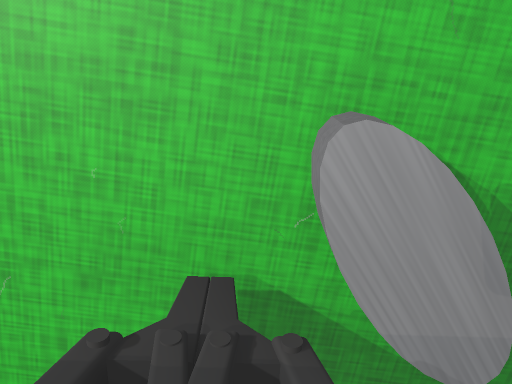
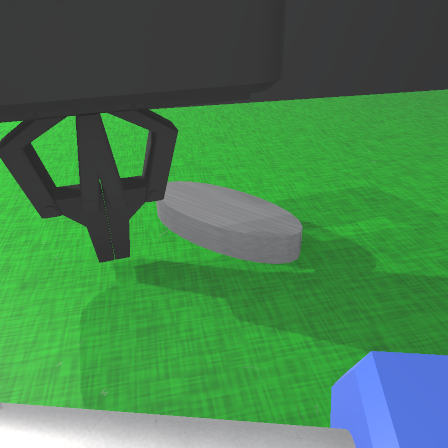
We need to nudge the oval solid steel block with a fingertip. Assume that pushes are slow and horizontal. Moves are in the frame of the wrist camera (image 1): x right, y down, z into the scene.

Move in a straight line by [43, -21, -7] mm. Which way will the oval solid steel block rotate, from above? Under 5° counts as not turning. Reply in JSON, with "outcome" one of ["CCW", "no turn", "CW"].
{"outcome": "CW"}
